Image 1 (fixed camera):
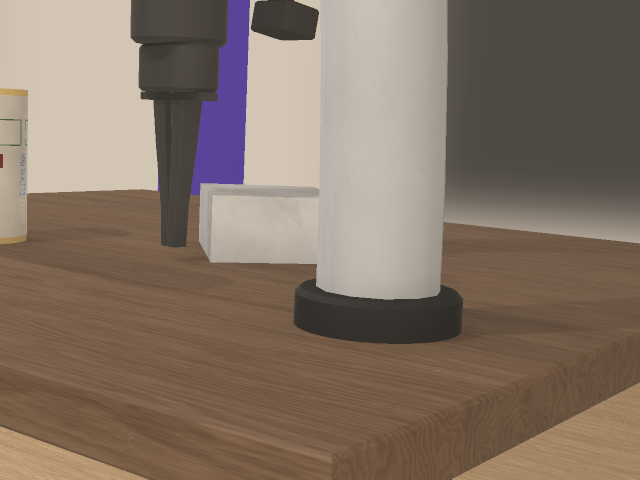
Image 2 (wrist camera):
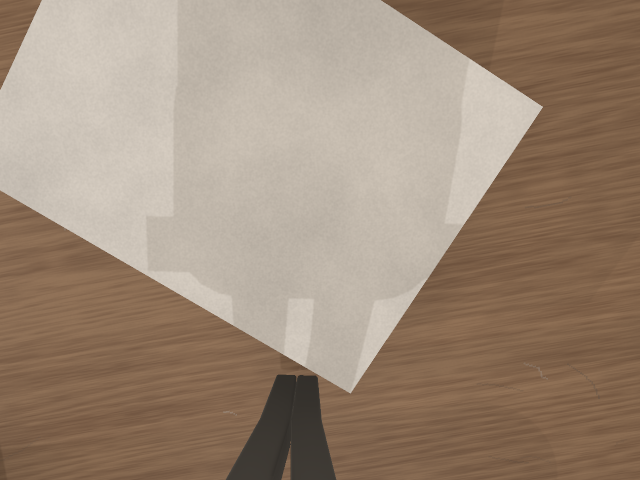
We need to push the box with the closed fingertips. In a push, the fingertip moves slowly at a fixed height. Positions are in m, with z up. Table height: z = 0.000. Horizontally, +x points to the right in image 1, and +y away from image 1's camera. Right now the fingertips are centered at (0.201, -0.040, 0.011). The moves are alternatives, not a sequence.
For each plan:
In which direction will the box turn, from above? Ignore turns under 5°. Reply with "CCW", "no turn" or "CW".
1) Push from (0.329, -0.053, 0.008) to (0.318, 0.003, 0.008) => CCW
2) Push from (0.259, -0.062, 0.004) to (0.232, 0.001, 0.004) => CW
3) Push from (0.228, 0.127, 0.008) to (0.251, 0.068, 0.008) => no turn
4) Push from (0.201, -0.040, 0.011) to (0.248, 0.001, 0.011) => CCW
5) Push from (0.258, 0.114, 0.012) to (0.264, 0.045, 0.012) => no turn
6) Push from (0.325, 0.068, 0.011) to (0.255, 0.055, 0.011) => CCW
